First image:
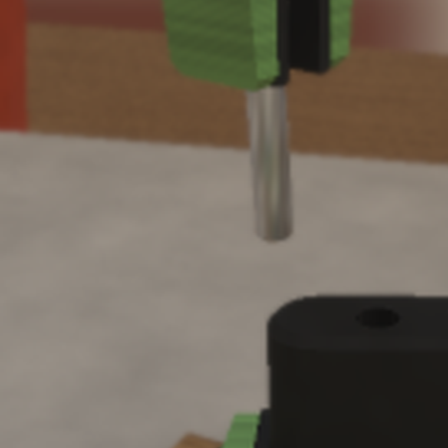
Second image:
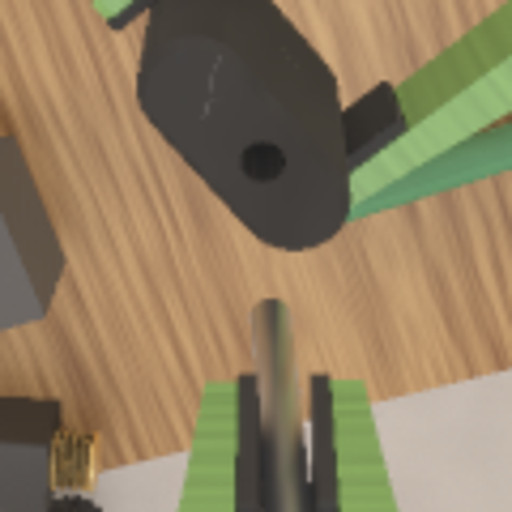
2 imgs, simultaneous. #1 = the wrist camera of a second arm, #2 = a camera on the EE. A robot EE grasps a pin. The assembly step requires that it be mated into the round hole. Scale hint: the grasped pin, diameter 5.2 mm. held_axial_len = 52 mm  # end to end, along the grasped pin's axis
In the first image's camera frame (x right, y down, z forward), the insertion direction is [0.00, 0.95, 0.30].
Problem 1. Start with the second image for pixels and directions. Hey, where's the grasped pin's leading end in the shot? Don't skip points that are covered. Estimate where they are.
[270, 313]

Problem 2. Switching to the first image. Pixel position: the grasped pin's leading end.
[275, 235]

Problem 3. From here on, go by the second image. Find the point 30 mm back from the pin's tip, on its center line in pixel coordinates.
[284, 464]

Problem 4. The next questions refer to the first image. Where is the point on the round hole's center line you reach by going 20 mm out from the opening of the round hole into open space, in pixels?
[377, 174]

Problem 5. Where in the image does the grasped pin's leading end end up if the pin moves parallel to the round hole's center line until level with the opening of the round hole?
[276, 284]

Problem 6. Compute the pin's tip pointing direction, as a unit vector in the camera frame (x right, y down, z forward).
[0.03, 0.94, 0.34]

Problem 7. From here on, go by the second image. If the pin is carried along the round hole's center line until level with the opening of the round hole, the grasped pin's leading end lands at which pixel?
[270, 282]

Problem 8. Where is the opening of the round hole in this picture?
[262, 162]

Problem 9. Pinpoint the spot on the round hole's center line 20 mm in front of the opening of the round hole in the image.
[262, 241]

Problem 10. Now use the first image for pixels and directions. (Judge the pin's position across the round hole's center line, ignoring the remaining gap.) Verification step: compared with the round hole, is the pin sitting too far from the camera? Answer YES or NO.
YES

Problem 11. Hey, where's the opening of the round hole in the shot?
[378, 317]

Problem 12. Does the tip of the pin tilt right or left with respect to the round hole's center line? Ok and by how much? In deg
right, 2 degrees

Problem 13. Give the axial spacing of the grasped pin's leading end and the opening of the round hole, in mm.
7.4 mm
